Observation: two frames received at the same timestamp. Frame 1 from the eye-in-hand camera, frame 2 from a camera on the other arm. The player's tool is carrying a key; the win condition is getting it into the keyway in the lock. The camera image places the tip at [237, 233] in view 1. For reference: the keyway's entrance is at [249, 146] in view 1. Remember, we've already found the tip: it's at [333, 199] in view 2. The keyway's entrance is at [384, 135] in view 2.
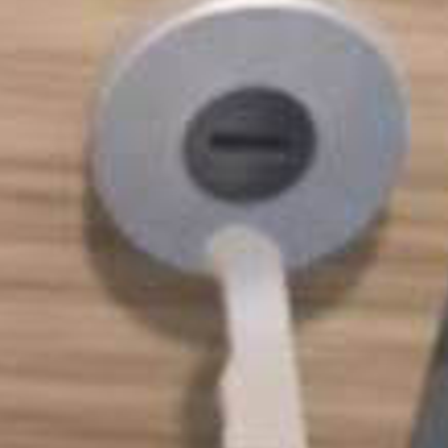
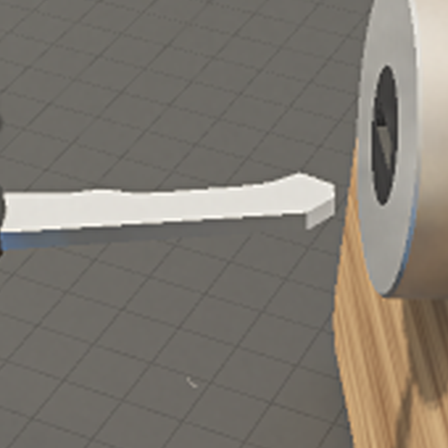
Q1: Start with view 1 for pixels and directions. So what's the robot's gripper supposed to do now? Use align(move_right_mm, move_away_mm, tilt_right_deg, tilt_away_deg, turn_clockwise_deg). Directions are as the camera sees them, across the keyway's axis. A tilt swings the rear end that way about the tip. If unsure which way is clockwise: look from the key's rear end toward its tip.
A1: align(2.7, -7.0, 3, -5, 2)
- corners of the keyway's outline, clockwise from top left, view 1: [210, 131], [292, 136], [287, 160], [206, 156]
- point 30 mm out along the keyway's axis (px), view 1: [286, 323]
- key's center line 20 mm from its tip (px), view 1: [252, 368]
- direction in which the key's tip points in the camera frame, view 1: [0.06, -0.69, 0.72]
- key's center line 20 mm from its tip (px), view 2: [132, 212]
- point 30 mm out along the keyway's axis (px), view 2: [73, 136]
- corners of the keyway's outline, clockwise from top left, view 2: [380, 101], [392, 145], [388, 170], [376, 126]
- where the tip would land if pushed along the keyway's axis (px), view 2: [374, 199]
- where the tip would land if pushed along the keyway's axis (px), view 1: [233, 211]
